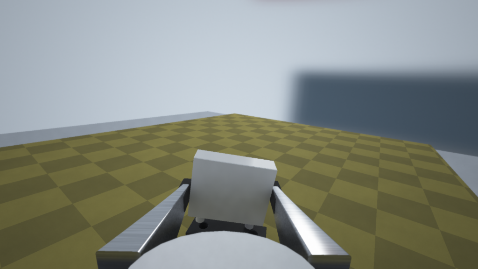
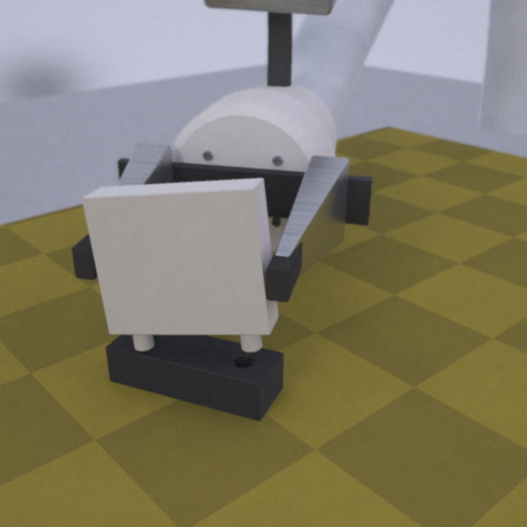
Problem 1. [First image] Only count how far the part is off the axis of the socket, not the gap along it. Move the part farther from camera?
No

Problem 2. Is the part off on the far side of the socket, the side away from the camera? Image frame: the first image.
Yes

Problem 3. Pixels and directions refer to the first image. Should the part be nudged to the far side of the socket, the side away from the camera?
No

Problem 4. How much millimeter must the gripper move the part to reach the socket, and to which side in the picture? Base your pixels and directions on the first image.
2.8 mm to the right

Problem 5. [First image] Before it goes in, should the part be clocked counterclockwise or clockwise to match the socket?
clockwise

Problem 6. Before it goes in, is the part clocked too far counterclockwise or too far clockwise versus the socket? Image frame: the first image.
counterclockwise

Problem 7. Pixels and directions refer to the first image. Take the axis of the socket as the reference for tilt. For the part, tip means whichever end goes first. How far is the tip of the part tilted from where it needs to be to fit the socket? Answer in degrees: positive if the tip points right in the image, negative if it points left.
-7°

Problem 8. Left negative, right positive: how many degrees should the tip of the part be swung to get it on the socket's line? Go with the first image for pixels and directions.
7°

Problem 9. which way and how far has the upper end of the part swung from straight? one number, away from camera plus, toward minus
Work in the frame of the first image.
-4°

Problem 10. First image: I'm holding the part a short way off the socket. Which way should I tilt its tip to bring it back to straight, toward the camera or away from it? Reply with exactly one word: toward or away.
toward

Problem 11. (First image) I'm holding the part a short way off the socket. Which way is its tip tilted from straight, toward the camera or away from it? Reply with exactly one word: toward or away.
away
